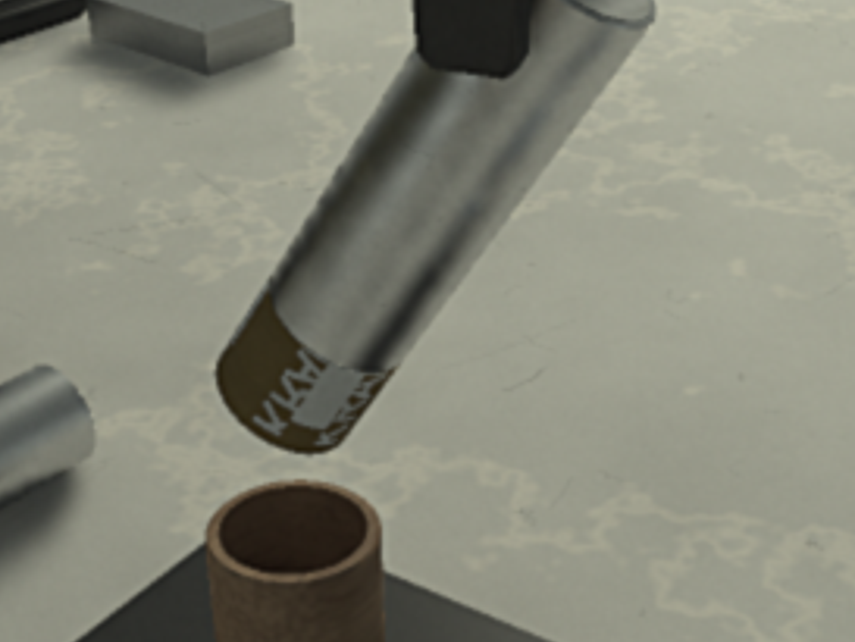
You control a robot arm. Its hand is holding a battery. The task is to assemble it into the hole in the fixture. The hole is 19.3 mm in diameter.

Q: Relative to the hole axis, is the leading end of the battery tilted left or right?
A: left

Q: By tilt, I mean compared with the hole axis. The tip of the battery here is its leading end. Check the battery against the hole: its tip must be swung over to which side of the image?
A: Right

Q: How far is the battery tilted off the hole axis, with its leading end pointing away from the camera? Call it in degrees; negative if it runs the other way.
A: 14

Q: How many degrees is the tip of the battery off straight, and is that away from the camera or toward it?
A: 14°, away from the camera

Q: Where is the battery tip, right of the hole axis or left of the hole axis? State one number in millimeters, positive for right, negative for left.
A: -0.2

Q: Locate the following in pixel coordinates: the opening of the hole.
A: (293, 528)

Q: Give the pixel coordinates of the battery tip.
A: (282, 398)

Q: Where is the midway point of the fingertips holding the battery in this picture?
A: (519, 32)

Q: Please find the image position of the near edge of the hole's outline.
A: (296, 575)

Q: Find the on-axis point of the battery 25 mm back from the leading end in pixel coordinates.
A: (380, 254)

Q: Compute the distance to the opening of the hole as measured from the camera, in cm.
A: 20.4 cm

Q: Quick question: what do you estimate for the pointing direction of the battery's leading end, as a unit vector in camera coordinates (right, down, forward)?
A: [-0.45, 0.63, 0.63]

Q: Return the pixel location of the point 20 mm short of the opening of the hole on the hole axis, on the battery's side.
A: (283, 396)

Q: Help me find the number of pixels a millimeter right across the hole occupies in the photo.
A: 7.8

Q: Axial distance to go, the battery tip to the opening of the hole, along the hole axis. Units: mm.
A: 19.7 mm

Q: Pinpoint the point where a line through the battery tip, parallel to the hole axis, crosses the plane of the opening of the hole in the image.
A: (291, 528)

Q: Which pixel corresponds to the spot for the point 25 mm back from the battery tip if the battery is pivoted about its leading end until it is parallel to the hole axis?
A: (269, 210)
